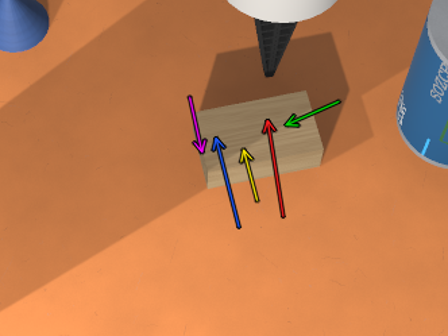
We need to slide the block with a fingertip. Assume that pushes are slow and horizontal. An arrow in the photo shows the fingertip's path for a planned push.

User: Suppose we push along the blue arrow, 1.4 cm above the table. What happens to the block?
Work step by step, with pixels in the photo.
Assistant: The push goes from [238, 227] to [216, 138].
In the photo, it goes mostly up.
The center of mass is at [256, 139].
The push's line passes left of the center of mass.
Pushing up, left of the center of mass, turns it clockwise.
Answer: It slides, and turns clockwise by about 35° (seen from above).
